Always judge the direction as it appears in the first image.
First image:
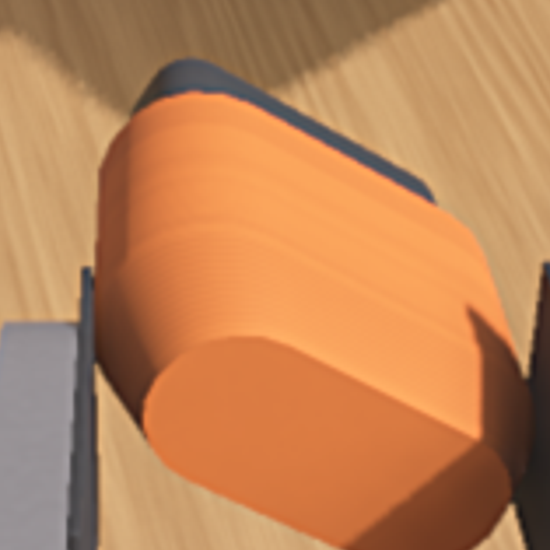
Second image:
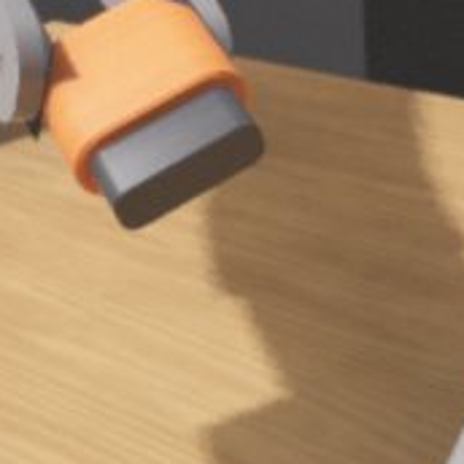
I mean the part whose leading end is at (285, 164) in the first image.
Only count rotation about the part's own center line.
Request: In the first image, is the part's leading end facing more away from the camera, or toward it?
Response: away
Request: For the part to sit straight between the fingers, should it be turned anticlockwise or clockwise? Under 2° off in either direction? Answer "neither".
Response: anticlockwise
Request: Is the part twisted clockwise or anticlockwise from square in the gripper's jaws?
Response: clockwise
